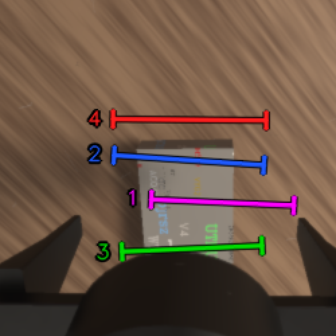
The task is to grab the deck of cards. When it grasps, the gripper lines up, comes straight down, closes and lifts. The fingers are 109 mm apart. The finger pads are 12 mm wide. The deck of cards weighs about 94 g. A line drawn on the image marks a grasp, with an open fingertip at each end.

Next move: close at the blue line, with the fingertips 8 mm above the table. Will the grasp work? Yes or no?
Yes
